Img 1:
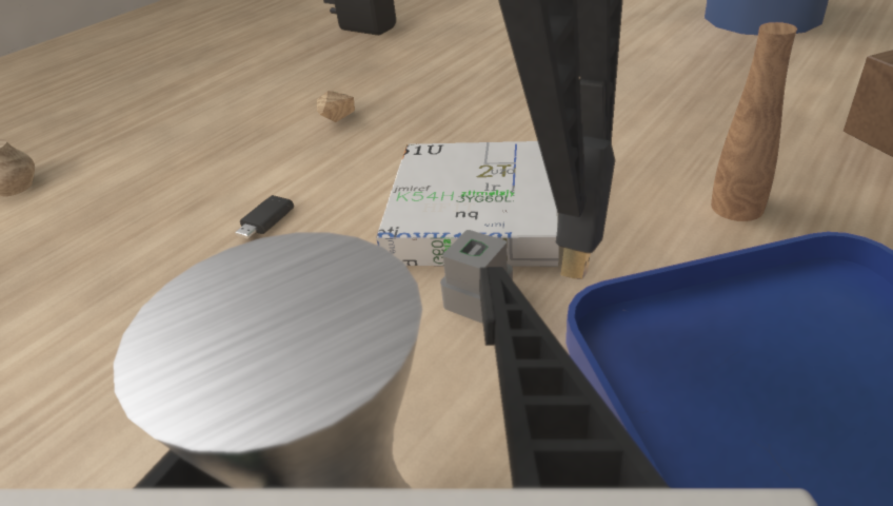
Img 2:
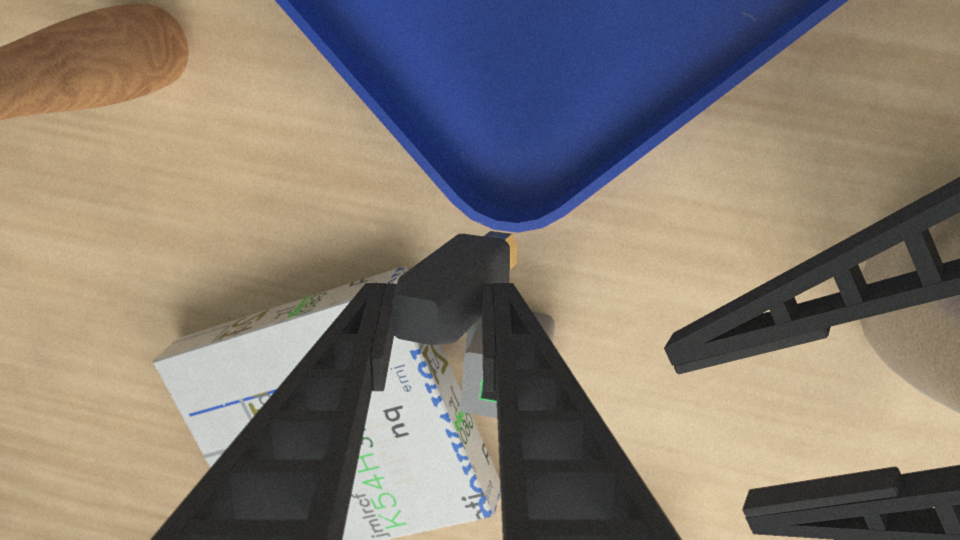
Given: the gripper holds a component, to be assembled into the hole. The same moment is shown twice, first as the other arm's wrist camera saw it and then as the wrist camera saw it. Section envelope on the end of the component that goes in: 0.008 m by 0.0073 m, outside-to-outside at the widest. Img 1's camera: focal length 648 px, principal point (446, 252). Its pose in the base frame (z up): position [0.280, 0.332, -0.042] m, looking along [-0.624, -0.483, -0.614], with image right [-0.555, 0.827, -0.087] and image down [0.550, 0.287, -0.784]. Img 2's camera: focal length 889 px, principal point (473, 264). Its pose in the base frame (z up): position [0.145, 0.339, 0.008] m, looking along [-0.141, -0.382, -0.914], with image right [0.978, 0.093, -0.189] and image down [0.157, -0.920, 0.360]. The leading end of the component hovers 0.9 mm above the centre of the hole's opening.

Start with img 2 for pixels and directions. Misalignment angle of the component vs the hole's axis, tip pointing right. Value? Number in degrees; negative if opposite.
11
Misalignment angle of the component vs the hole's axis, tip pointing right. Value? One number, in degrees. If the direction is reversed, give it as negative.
11
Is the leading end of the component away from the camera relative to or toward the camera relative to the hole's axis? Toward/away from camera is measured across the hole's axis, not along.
Toward
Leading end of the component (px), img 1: (574, 273)
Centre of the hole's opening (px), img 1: (474, 248)
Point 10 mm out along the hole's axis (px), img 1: (473, 226)
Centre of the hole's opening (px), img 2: (497, 388)
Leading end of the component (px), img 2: (501, 246)
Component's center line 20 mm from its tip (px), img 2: (468, 274)
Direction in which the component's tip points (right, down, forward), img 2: [0.38, -0.32, 0.87]
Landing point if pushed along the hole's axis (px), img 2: (501, 245)
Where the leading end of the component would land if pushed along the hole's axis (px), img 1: (574, 275)
